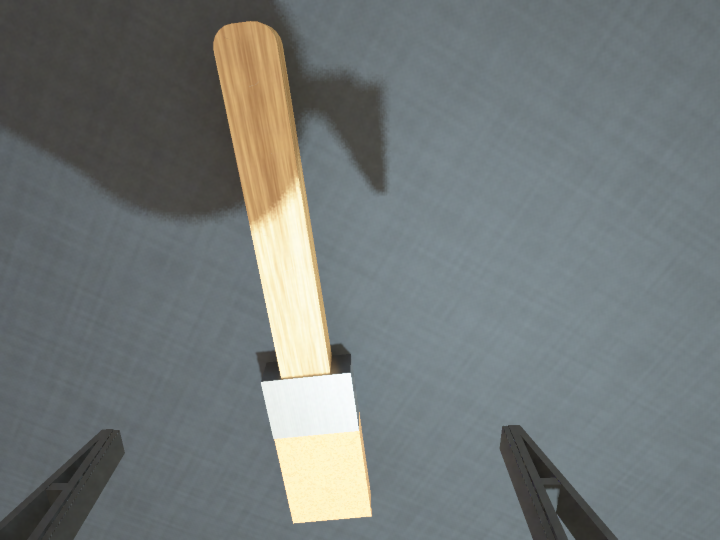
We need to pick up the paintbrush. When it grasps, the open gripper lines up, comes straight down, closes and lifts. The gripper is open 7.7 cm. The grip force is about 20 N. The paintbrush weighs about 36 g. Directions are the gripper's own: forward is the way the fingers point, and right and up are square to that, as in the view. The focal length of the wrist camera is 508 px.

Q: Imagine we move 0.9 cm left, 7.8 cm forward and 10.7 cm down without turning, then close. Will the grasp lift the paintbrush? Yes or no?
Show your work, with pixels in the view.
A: Open fingertips: [226, 515] and [407, 513]
Their height above the table: 0.7 cm
Way in: clear.
The fingers overlap it by 0.5 cm from their tips.
They only catch its edge, so the first finger pushes it aside.
Answer: No

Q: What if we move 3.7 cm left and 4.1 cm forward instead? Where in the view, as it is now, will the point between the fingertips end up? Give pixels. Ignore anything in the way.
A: [191, 338]

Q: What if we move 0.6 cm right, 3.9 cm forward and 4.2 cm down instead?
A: [349, 461]
